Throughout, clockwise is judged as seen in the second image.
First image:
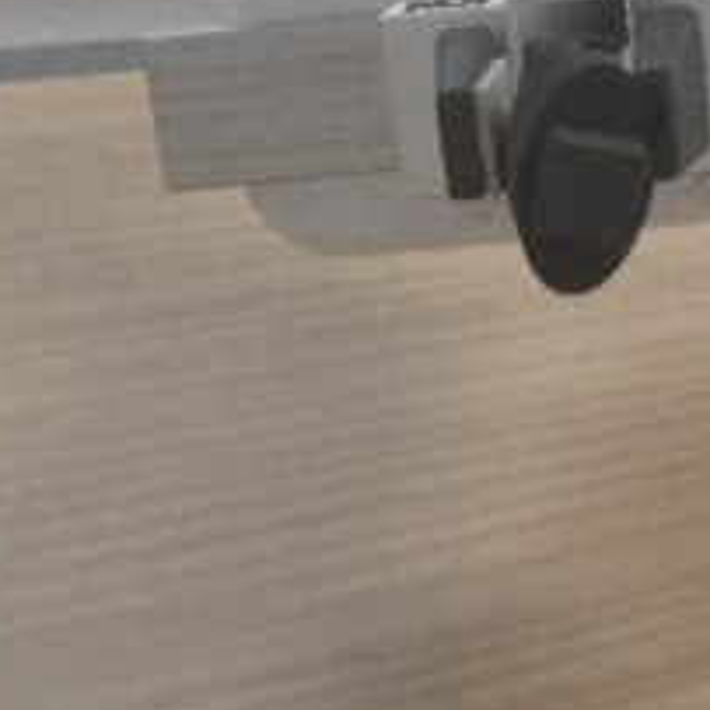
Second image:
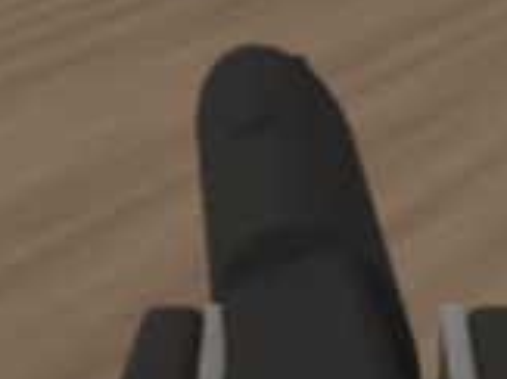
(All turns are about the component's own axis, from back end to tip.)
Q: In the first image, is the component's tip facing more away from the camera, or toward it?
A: toward

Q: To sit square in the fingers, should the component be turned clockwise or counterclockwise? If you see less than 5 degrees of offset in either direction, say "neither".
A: clockwise
